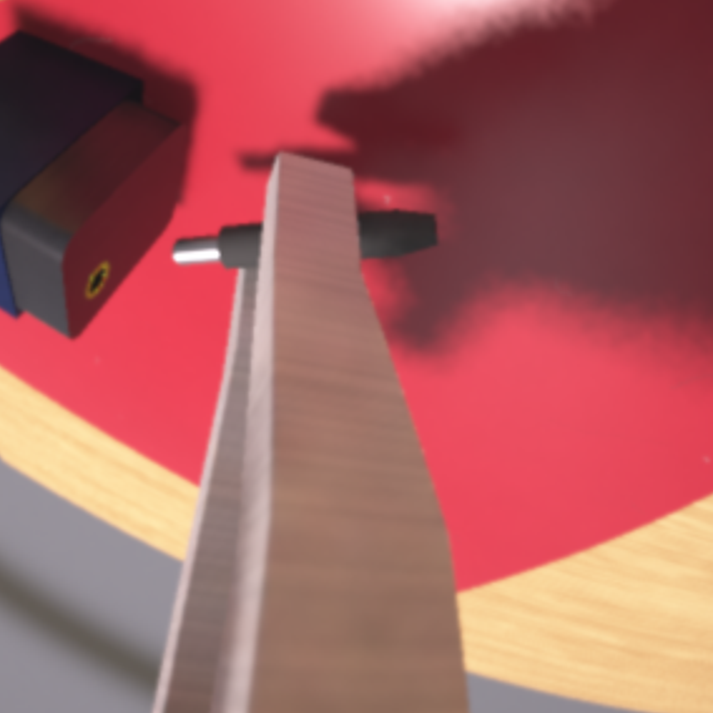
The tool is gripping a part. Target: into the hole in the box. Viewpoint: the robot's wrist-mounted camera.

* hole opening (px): [97, 280]
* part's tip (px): [176, 251]
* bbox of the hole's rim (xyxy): [89, 267, 105, 293]
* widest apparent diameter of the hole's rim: 29 px
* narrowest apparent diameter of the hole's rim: 10 px
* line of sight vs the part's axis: 62°
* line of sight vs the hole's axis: 70°
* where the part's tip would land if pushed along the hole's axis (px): [126, 225]
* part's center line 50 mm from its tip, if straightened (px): [397, 366]
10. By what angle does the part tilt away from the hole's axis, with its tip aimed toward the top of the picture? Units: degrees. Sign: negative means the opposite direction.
-28
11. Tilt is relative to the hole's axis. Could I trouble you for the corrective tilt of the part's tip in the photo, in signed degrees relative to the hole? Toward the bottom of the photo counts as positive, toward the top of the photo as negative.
-28°
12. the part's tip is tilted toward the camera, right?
no
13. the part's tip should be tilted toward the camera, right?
yes
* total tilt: 33°
